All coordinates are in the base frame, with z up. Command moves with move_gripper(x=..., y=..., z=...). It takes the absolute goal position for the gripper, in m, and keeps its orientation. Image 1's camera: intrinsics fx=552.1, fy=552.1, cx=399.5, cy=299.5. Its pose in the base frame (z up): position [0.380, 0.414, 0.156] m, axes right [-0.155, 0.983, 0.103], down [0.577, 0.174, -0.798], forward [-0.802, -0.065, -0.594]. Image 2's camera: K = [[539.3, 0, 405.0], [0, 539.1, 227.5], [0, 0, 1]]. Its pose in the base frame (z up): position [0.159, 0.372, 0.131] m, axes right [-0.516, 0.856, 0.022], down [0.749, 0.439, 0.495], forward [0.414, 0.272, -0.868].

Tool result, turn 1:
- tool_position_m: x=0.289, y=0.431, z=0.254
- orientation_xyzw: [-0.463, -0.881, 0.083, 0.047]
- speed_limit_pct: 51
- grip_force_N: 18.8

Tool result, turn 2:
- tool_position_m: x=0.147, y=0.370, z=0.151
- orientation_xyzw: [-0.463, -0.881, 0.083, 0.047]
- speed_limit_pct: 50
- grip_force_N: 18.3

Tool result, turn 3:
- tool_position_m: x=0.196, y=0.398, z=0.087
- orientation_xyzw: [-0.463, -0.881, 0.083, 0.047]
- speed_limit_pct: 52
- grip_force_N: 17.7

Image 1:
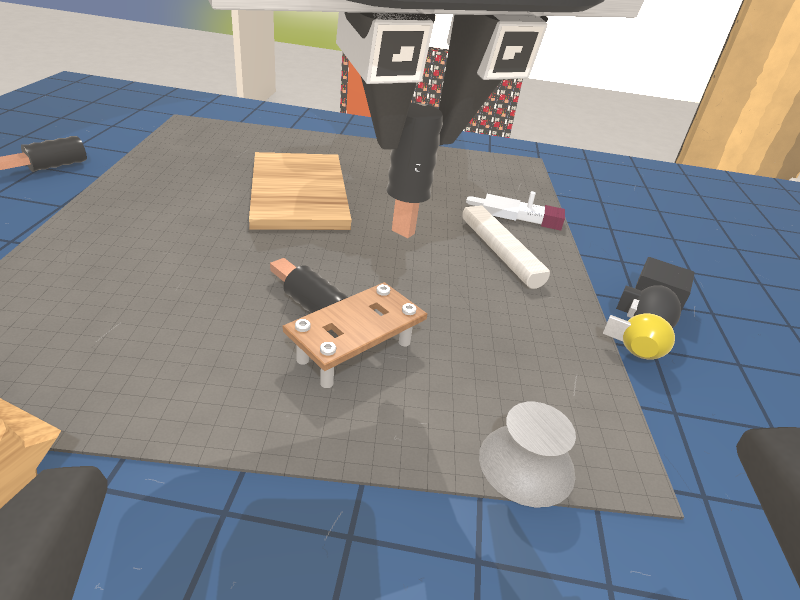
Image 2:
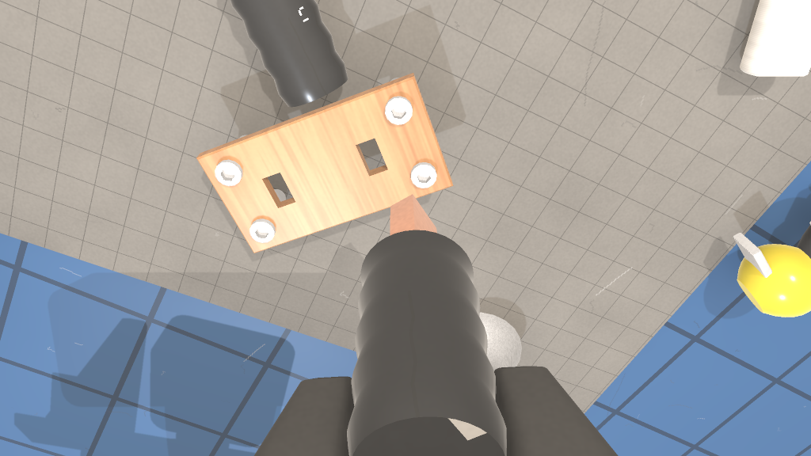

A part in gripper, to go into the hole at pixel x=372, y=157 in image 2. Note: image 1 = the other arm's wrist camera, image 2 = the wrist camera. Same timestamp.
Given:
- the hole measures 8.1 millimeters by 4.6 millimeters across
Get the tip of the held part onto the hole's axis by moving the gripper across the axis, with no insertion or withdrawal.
move_gripper(x=0.203, y=0.393, z=0.087)

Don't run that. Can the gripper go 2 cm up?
move_gripper(x=0.196, y=0.398, z=0.107)

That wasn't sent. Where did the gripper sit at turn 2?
x=0.147, y=0.370, z=0.151
